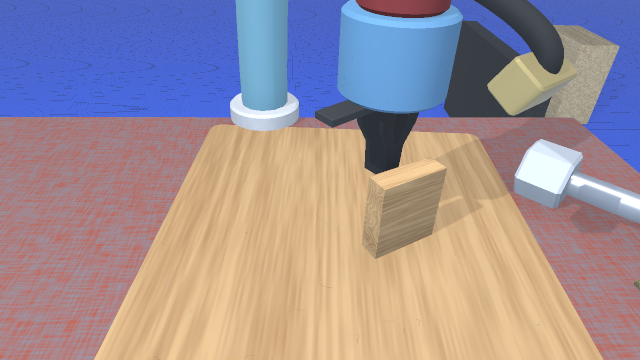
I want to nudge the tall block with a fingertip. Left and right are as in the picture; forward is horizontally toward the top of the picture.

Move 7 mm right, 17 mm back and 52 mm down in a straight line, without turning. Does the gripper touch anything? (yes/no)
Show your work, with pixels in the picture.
Path of the gripper's tip: (380, 170) to (384, 230)
Height above the table: 58 mm to 7 mm
After 12 mm, a finger hits the tall block at (387, 170).
Answer: yes
